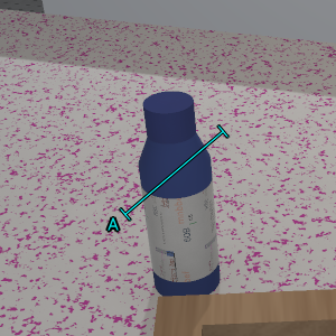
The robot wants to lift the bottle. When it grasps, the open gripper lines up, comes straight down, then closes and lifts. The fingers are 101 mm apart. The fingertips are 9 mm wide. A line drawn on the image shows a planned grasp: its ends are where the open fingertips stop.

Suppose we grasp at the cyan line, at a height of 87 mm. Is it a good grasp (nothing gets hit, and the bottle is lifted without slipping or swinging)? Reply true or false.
true
